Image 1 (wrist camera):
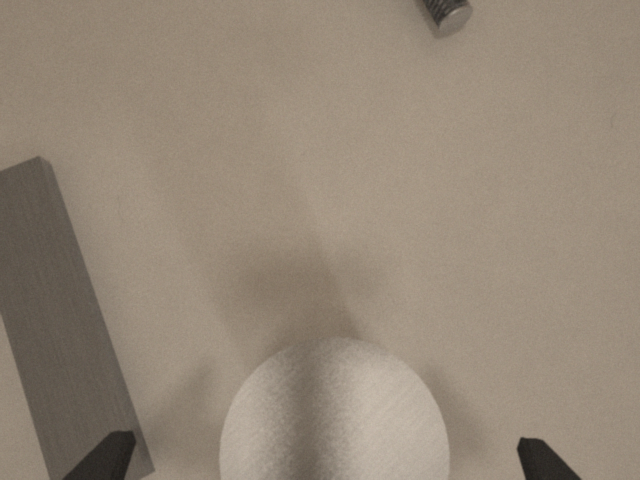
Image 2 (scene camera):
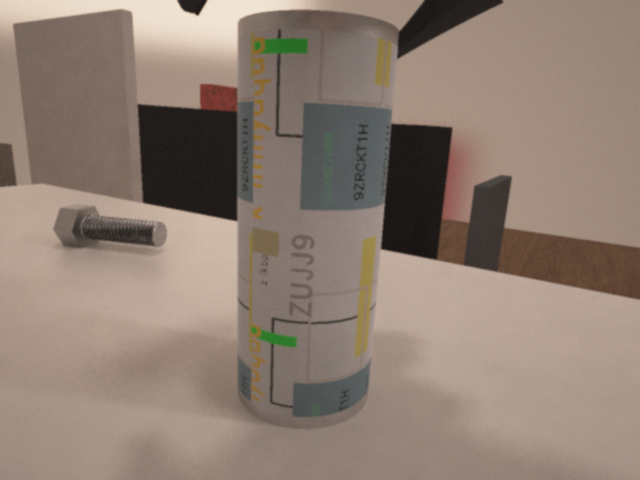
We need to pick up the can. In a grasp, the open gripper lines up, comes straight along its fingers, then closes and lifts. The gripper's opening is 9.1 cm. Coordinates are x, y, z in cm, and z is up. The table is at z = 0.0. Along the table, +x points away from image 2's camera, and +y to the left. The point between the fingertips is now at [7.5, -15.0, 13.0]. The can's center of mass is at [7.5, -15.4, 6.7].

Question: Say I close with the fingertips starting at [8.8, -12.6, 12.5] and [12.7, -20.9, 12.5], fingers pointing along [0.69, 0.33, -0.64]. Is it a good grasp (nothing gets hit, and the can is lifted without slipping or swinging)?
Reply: No.
